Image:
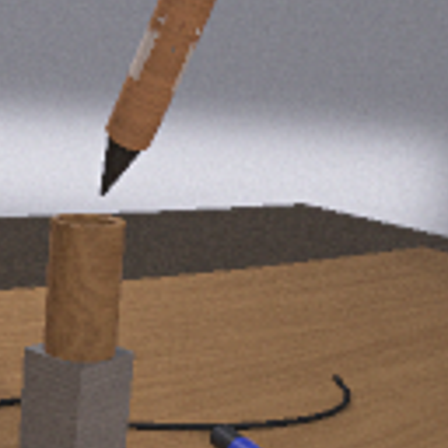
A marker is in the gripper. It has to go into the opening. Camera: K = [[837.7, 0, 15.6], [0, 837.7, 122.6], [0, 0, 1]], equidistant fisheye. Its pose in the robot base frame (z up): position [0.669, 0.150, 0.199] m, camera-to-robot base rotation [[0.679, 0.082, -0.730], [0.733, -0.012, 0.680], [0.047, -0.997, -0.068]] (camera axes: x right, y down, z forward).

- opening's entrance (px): (88, 219)
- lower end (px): (101, 195)
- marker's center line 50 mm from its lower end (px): (150, 84)
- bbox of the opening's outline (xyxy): [60, 214, 116, 225]
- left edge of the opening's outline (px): (59, 218)
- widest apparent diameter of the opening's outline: 56 px
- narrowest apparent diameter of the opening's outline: 10 px
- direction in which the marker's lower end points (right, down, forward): [-0.29, 0.81, 0.52]
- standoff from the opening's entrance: 9.8 mm
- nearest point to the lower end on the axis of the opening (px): (89, 194)
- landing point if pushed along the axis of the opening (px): (100, 220)

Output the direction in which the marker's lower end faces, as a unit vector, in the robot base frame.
[-0.51, 0.13, -0.85]

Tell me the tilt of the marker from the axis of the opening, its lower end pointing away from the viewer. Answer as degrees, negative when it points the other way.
27

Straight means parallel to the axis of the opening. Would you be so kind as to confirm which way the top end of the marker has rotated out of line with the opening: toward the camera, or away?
Toward

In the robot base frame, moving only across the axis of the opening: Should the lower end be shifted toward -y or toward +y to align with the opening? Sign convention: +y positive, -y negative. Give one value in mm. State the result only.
-3.1

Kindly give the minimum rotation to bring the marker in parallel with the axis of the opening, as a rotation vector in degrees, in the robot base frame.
[-8, -31, 0]

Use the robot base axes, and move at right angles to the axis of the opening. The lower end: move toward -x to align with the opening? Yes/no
yes

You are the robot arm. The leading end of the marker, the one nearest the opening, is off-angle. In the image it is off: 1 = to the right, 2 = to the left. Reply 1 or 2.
2

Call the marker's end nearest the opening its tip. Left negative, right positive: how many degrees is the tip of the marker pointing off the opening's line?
-17°
